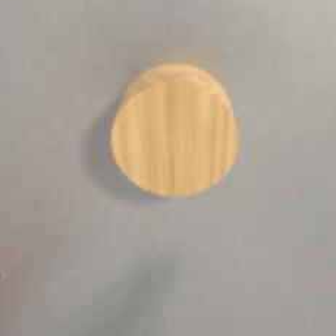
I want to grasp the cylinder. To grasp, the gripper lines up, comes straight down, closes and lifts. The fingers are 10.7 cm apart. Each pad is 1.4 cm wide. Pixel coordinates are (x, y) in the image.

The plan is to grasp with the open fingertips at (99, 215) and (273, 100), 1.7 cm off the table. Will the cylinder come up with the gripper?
Yes
